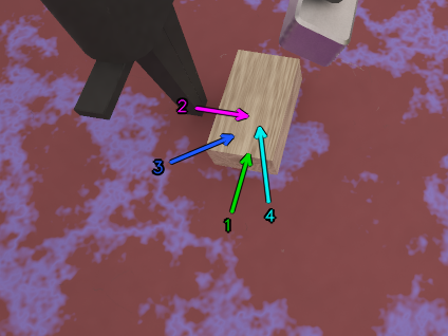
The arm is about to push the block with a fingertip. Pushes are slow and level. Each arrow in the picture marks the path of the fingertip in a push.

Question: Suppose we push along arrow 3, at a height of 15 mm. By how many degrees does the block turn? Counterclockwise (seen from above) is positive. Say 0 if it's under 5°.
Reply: 17
